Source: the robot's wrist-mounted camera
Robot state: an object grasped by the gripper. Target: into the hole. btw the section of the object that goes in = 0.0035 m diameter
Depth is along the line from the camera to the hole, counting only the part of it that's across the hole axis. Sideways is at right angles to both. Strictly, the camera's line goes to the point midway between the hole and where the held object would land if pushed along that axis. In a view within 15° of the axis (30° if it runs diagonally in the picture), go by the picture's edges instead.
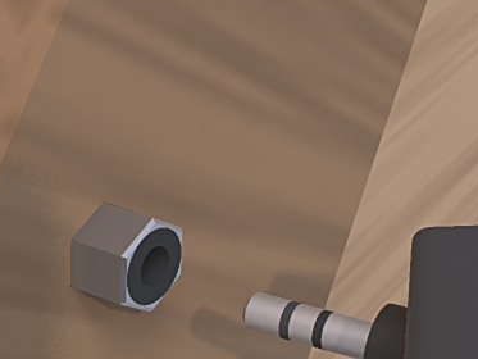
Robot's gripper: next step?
Tilt the object's back end 3° toward the bottom of the picture and 8° to the near side, pivoting on its leading end. Move the object 0.9 mm toward the top of the picture and 3.0 mm to the far side. Then guide it straight in.
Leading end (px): (249, 309)
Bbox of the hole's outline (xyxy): [140, 245, 168, 286]
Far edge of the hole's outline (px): (166, 270)
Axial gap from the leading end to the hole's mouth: 14.8 mm
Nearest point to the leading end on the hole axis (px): (268, 305)
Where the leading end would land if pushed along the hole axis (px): (133, 269)
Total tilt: 8°
